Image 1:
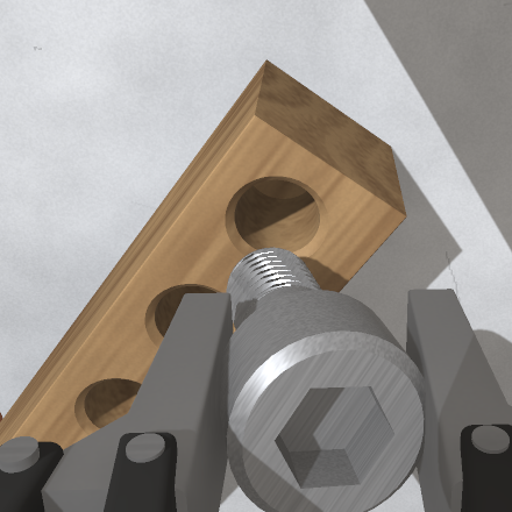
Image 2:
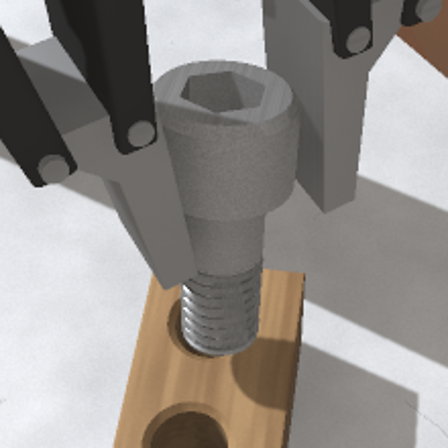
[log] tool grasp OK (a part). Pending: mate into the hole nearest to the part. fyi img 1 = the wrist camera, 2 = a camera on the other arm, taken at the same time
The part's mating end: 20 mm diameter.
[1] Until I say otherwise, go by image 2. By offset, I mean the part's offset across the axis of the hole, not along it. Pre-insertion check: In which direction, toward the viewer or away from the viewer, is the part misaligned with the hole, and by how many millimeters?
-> Toward the viewer, 10 mm
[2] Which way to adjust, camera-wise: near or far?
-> Far.
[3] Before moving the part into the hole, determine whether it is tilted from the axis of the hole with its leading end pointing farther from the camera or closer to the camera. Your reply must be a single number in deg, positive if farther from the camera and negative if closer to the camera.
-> -18
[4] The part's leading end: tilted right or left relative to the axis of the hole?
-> Left
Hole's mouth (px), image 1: (276, 222)
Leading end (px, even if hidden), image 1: (269, 287)
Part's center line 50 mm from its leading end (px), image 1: (315, 392)
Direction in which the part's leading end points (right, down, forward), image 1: [-0.25, -0.19, 0.95]
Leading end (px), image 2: (220, 330)
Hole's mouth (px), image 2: (211, 321)
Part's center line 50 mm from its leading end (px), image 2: (222, 155)
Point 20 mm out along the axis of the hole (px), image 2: (204, 283)
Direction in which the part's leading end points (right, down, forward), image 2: [-0.06, 0.67, 0.74]
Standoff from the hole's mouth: 12 mm
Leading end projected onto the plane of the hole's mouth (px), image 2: (223, 352)
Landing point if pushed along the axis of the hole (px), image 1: (272, 258)
